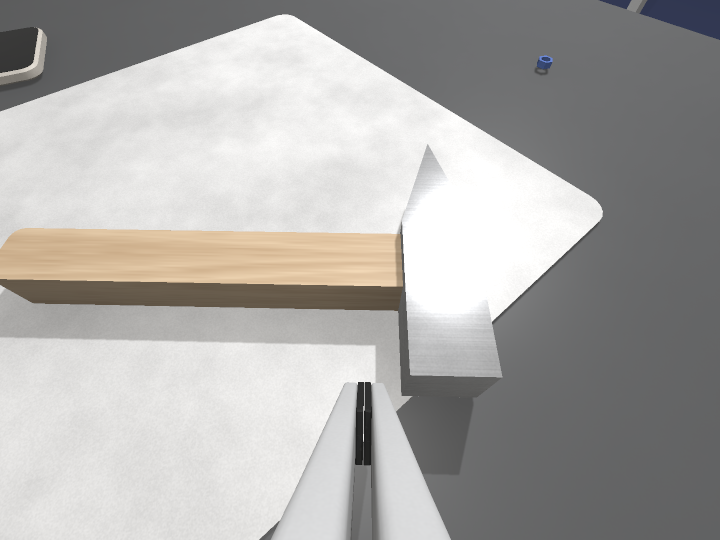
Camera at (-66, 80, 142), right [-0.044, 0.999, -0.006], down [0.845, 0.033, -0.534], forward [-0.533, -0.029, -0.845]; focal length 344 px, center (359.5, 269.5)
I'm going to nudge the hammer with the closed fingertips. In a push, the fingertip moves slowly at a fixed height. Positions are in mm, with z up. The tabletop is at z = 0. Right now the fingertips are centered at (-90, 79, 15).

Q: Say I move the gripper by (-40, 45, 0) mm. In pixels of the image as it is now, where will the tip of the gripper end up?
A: (479, 307)

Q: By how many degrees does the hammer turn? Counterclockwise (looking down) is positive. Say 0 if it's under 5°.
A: 38
